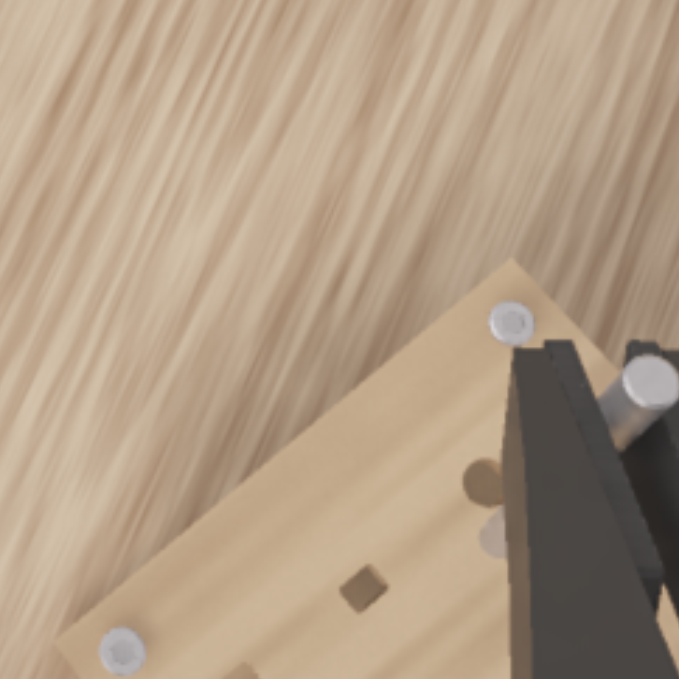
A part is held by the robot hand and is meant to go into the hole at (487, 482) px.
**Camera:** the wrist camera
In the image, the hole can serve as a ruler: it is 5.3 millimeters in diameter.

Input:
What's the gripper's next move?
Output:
Tilt the part's tail end 8 degrees down in the image, pivoting on its tip. Shift the part 6.2 mm up in the image. Then slide it straight in.
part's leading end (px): (497, 540)
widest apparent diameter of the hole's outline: 51 px
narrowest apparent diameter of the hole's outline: 46 px
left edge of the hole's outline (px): (463, 482)
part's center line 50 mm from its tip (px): (599, 436)
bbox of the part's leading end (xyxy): [478, 520, 517, 559]
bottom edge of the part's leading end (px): (500, 559)
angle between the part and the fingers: 53 degrees
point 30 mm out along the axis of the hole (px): (550, 462)

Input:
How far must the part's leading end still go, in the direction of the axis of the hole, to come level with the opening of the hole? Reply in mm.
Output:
Can't tell exactly from nearly end-on: probably 0 to 15 mm. A look from the side would settle it.
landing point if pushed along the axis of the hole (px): (490, 541)
